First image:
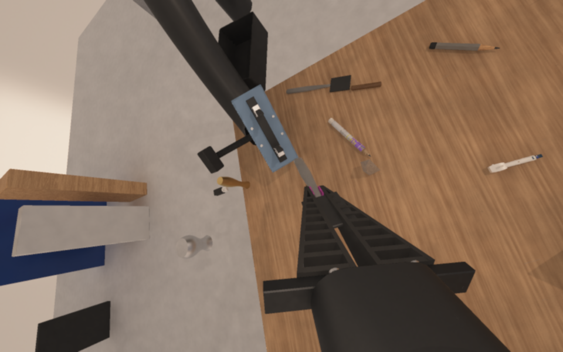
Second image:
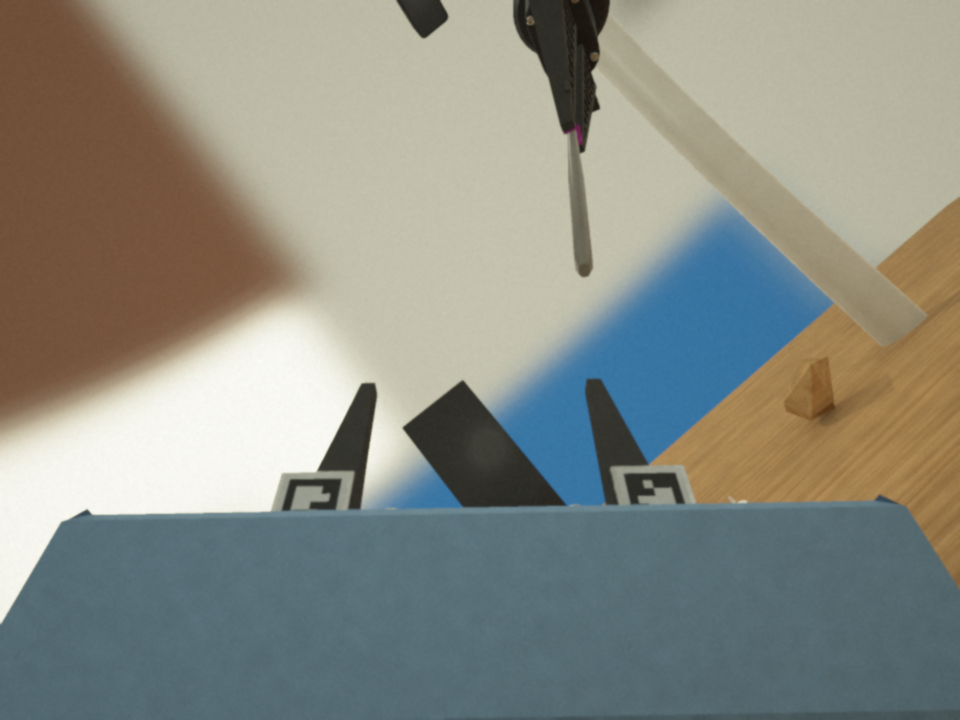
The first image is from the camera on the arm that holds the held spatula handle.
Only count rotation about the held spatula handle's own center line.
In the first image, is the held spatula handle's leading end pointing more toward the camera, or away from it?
away
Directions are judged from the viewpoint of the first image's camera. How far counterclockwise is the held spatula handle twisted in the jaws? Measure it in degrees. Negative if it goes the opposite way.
+15
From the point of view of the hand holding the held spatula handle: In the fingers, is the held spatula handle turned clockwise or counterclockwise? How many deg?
counterclockwise, 15°
